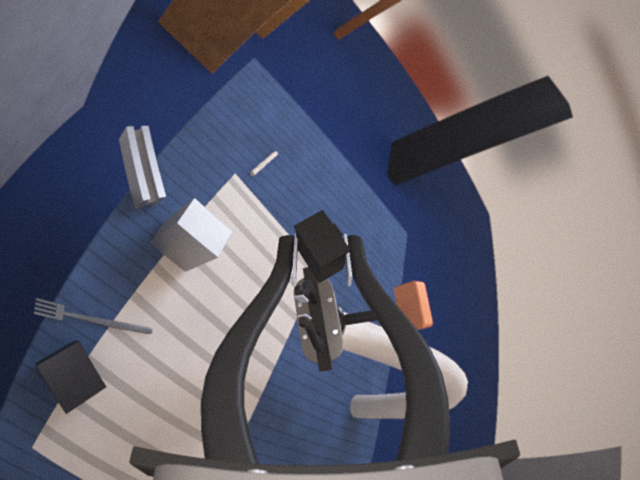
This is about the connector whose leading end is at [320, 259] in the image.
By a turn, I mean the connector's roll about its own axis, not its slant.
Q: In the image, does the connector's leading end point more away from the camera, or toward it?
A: Away

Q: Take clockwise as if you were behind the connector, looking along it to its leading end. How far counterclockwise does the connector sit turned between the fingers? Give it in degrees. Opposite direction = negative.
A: +32

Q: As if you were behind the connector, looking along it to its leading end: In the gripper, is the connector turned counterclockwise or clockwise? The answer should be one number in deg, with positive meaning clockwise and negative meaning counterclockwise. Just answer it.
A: -32
